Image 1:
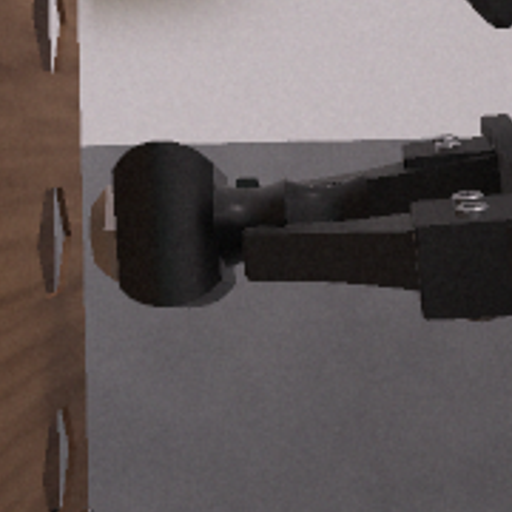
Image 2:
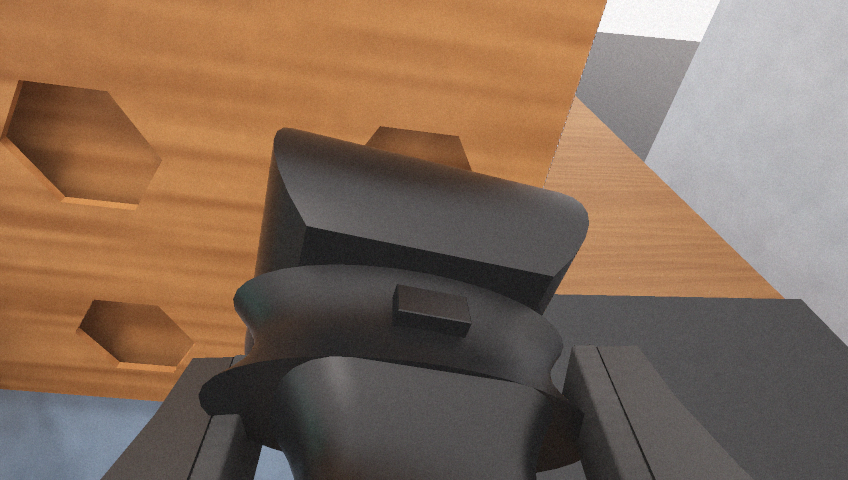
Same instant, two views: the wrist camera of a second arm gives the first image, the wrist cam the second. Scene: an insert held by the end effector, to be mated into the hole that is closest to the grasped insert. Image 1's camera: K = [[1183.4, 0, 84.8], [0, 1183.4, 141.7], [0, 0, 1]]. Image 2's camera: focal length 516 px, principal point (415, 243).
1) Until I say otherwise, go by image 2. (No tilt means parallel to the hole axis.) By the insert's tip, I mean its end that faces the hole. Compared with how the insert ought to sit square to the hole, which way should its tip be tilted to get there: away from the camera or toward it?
Toward it
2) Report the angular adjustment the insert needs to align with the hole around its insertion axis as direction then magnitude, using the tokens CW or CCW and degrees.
CCW 8.2
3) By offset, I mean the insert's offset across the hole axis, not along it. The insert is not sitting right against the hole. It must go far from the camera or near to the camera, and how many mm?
Far from the camera, by 1 mm.
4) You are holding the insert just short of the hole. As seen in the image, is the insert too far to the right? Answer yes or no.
No
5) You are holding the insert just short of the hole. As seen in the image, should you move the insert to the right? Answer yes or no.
Yes
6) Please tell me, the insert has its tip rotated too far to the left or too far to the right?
Too far to the left.
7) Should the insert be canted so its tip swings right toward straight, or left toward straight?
Right
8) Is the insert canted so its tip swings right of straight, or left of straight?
Left
